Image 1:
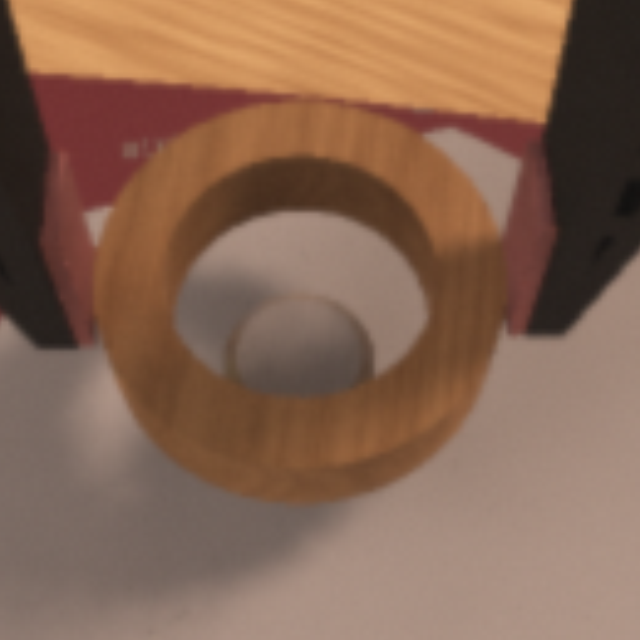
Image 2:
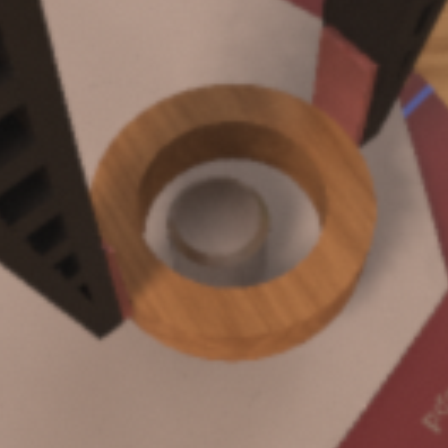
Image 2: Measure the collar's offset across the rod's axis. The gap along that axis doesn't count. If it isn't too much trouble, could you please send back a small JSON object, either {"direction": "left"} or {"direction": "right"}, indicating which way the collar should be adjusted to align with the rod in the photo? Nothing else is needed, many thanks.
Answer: {"direction": "left"}
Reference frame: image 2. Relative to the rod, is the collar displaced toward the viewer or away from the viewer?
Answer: Toward the viewer
